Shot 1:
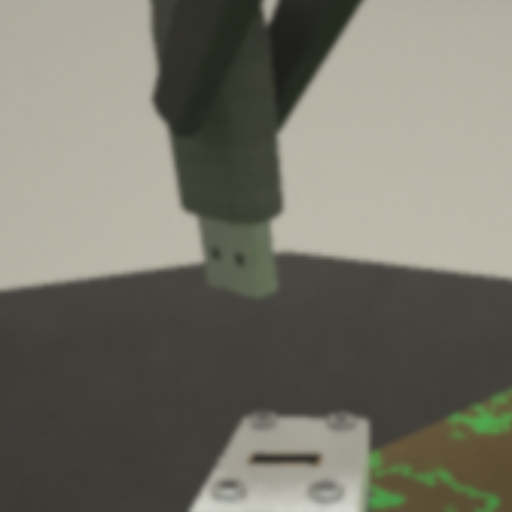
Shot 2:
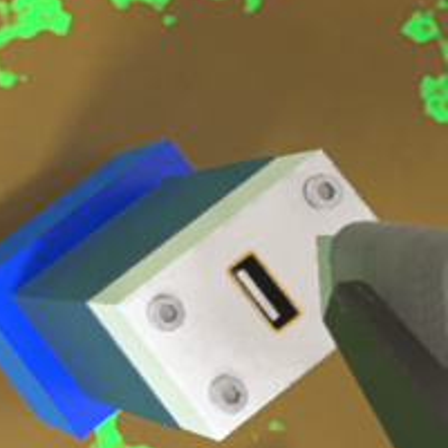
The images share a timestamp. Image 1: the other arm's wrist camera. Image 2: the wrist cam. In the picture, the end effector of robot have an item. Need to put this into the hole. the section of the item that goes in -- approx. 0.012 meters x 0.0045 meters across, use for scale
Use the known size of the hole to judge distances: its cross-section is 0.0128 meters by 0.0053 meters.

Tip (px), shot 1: (242, 287)
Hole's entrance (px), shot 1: (285, 459)
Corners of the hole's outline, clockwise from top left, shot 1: (254, 453), (320, 454), (318, 465), (249, 463)
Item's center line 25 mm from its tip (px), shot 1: (220, 117)
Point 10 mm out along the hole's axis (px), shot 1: (283, 408)
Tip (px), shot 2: (334, 277)
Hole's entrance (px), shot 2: (264, 291)
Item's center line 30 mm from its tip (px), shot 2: (438, 303)
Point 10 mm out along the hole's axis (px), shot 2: (294, 293)
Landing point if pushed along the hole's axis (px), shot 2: (231, 276)
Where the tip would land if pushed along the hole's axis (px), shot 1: (255, 464)
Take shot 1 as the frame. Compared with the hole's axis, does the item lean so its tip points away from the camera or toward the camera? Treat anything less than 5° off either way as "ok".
Away
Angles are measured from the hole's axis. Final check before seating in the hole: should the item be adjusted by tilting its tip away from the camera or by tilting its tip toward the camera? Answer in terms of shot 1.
It should be adjusted by tilting its tip 10° toward the camera.
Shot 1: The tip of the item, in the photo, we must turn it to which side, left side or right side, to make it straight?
left
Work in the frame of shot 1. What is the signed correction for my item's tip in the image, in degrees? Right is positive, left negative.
-3°
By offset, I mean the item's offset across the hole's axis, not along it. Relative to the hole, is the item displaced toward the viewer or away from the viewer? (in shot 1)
Toward the viewer
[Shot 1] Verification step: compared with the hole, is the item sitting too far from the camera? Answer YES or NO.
NO
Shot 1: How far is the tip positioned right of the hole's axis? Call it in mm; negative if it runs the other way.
-5.7
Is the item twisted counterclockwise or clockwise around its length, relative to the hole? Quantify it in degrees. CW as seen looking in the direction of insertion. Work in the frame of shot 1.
Clockwise, 34°
